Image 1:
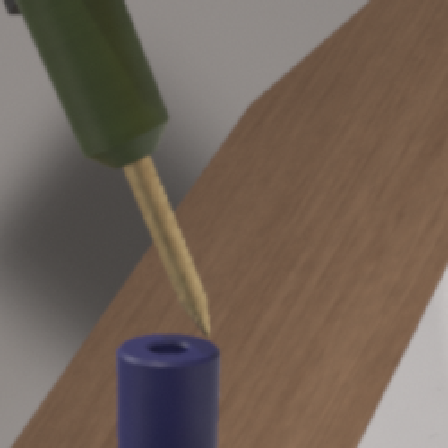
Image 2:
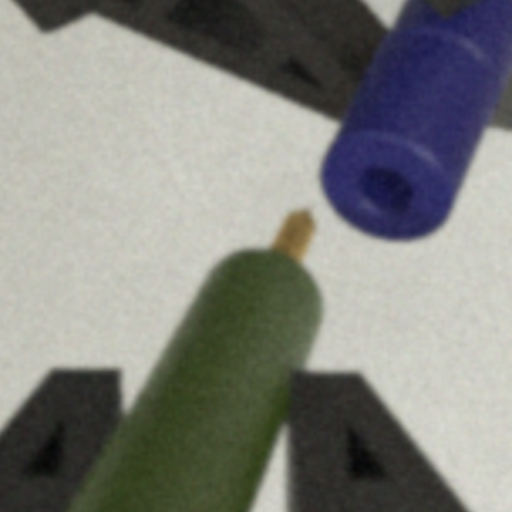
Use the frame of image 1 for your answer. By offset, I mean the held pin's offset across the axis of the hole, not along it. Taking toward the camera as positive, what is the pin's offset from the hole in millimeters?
3.8 mm
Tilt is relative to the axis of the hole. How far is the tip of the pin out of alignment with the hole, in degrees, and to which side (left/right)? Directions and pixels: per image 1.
23 degrees, right
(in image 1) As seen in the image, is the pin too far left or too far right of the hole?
Too far right
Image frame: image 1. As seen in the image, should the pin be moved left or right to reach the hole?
Left
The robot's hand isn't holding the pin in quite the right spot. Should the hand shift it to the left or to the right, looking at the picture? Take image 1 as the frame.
It should shift it to the left.
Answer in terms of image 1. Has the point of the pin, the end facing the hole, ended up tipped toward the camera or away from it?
Away from it
